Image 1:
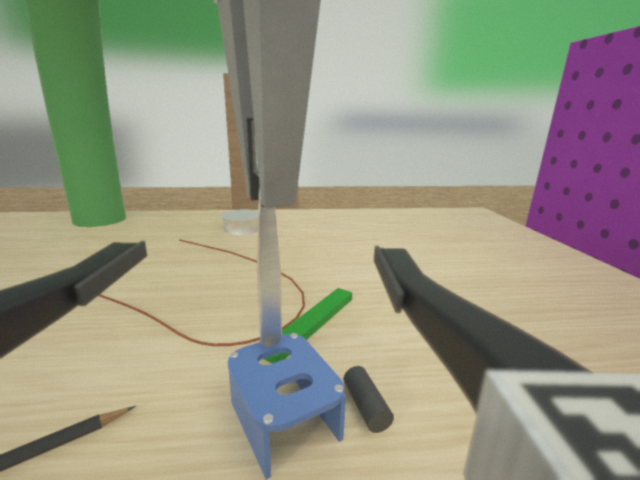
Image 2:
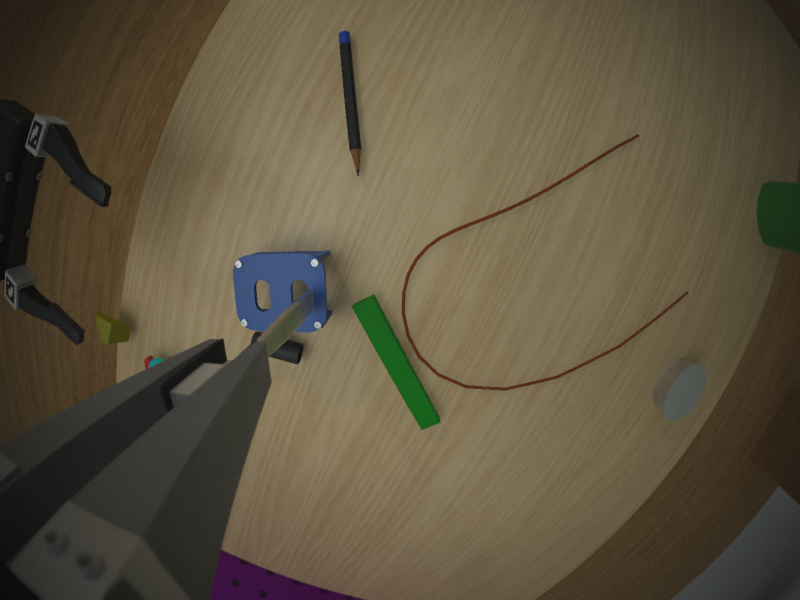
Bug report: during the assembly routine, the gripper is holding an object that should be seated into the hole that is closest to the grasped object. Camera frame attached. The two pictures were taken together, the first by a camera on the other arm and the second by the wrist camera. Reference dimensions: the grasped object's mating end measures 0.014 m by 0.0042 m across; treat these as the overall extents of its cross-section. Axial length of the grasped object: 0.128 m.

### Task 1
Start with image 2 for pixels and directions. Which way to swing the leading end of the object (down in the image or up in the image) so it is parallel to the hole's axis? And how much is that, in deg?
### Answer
0 degrees

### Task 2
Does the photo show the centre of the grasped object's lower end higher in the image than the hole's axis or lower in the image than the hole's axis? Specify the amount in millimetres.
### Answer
lower, 1.5 mm

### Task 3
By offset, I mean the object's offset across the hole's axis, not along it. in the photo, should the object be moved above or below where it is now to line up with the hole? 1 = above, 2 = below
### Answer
1
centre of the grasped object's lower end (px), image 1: (271,345)
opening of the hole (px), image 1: (274,355)
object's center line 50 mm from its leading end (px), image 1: (268,270)
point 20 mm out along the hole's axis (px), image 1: (274,326)
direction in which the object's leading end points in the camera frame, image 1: [-0.01, 0.93, 0.36]
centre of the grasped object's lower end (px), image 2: (311,299)
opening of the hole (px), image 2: (299,296)
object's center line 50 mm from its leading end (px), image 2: (285,325)
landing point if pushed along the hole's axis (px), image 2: (312,298)
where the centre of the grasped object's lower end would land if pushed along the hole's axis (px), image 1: (271,347)
